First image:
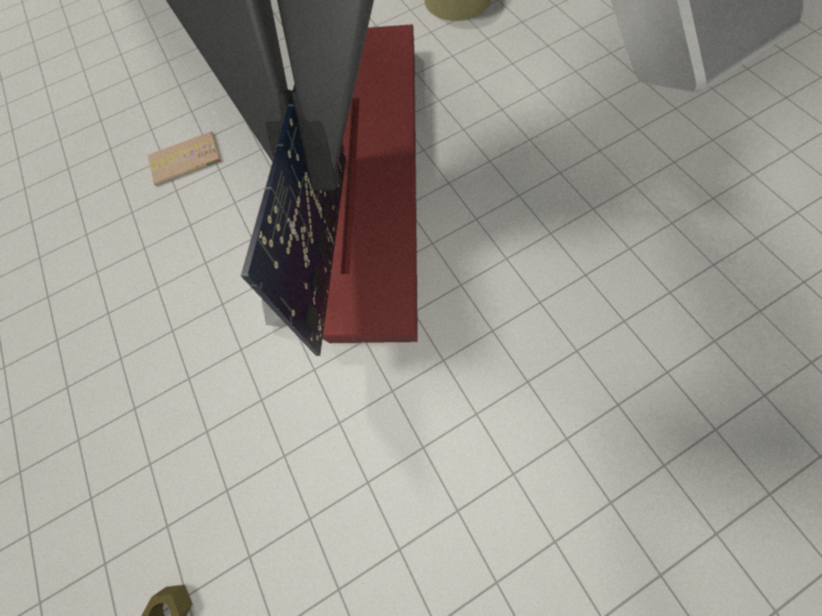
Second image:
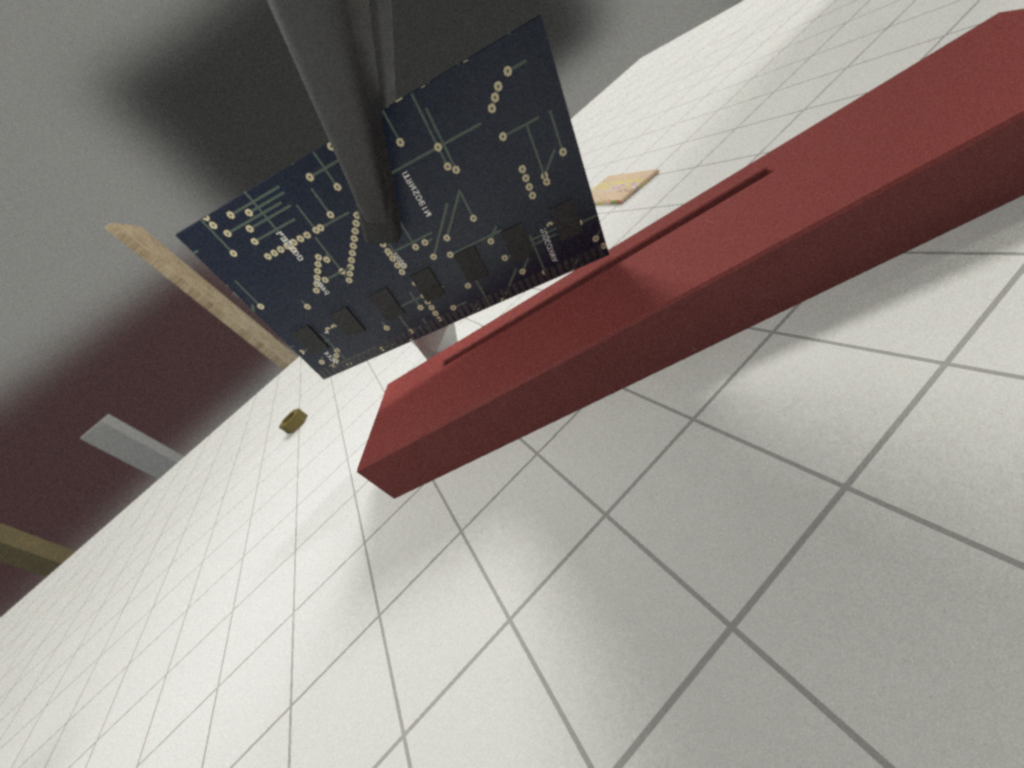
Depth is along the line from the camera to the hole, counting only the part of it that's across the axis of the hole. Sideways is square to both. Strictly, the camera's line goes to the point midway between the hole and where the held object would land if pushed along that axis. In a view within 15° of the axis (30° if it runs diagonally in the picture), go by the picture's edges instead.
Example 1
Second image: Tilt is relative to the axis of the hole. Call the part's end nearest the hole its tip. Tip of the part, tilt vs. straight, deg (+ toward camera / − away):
-5°

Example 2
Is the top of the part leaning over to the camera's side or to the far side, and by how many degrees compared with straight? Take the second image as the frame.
To the camera's side, 5 degrees.

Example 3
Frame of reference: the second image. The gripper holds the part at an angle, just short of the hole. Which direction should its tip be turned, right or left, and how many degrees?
Right, 8 degrees

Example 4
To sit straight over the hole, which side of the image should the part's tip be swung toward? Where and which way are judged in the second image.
Right

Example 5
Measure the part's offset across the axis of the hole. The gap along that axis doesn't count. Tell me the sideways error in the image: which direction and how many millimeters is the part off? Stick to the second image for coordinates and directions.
Left, 38.6 mm

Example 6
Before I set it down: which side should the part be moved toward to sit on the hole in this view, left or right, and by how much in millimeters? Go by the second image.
Right, 38.6 millimeters

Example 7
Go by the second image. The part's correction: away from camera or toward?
Toward the camera.
